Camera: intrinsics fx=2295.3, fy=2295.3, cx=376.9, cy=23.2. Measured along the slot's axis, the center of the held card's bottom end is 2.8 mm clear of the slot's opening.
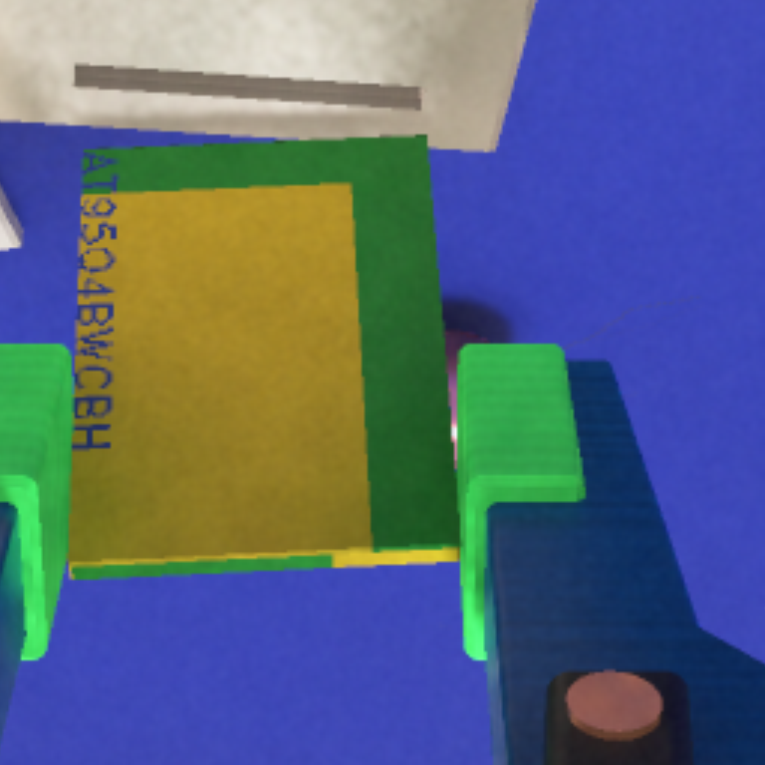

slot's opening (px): [250, 87]
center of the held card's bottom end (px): [256, 149]
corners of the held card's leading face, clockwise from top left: [83, 147], [426, 132], [426, 151], [86, 165]
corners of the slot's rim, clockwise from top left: [74, 63], [426, 87], [421, 110], [73, 87]
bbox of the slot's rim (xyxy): [73, 63, 426, 110]
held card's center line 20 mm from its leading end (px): [262, 395]
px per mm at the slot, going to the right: 14.3
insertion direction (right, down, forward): [-0.02, -0.76, 0.65]
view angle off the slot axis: 51°
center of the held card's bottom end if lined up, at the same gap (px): [249, 118]
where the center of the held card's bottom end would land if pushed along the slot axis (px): [256, 118]
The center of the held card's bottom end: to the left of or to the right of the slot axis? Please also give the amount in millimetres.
0.5 mm right
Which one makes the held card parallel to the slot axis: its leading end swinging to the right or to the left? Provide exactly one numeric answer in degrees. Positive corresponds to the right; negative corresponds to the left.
2
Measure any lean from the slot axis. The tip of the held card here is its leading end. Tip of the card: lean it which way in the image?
Right
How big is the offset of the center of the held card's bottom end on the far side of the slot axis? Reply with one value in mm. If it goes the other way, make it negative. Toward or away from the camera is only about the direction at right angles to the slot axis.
3.5
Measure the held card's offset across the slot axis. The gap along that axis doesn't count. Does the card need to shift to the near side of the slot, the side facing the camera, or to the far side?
near
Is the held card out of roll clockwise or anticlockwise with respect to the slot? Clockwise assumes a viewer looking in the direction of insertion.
anticlockwise
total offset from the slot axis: 3.5 mm
